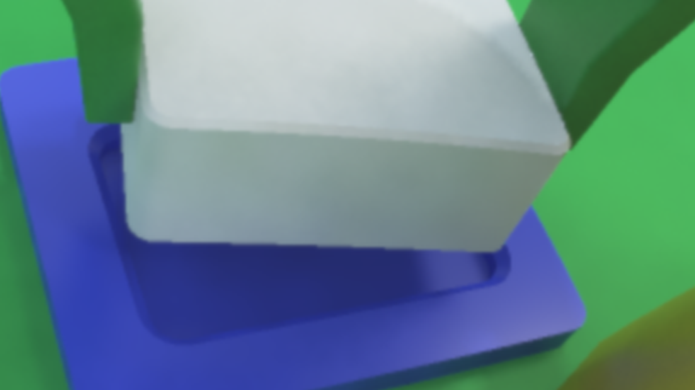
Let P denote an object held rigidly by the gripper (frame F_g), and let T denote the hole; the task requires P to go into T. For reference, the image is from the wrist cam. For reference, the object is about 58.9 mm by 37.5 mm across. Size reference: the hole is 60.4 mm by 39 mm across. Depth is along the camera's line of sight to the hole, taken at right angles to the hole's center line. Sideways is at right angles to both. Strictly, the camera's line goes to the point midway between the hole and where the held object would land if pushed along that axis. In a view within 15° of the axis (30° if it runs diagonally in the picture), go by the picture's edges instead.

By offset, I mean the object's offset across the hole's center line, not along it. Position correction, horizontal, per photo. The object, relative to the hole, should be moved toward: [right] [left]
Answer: Right
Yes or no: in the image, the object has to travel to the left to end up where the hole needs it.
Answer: No
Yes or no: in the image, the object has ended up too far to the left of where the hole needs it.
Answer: Yes
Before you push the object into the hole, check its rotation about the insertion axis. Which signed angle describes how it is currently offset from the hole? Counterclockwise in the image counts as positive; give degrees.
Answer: -12.2°
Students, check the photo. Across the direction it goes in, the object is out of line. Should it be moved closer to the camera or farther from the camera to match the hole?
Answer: Closer
